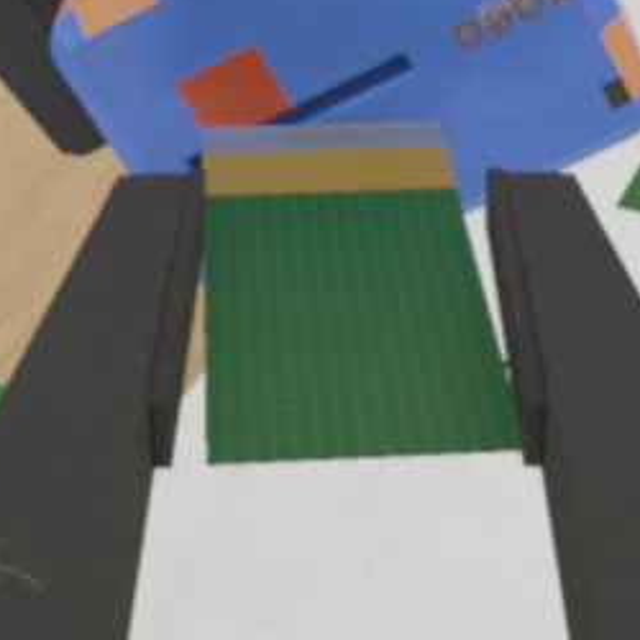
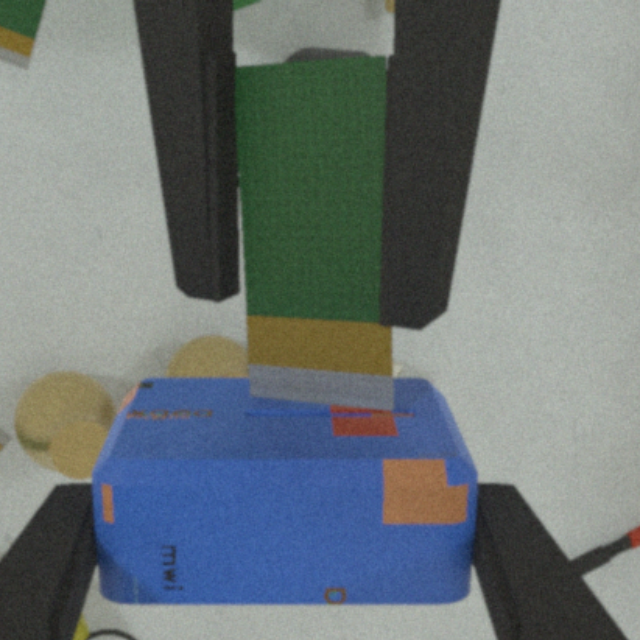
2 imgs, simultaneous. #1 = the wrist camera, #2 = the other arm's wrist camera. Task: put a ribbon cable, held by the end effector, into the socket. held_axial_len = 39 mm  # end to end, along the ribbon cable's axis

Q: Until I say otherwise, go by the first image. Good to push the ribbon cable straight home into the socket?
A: Not yet. Swing the ribbon cable's back end 4.4° left and 2.5° to the near side, pivoting on its tip. Roll it 28.6° counterclockwise, as seen from its back end. Move the ribbon cable 1.8 mm left. Then push it straight in.
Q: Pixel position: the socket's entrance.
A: (298, 117)
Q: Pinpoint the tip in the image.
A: (320, 127)
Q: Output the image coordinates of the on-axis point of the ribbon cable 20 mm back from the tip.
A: (341, 272)
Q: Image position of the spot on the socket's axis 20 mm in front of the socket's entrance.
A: (293, 248)
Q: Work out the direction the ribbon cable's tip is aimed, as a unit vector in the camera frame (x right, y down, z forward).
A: [-0.08, -0.44, 0.90]
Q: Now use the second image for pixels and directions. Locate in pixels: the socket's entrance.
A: (331, 413)
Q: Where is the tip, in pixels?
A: (319, 402)
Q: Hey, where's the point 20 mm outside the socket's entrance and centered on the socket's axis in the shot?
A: (333, 244)
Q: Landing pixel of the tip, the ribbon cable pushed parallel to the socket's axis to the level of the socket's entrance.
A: (319, 409)
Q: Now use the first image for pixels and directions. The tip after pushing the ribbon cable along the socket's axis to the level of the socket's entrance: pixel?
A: (320, 122)
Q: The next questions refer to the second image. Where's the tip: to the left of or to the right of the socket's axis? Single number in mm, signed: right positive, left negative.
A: -1.4
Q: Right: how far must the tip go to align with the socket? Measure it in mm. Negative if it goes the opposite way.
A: 1.4
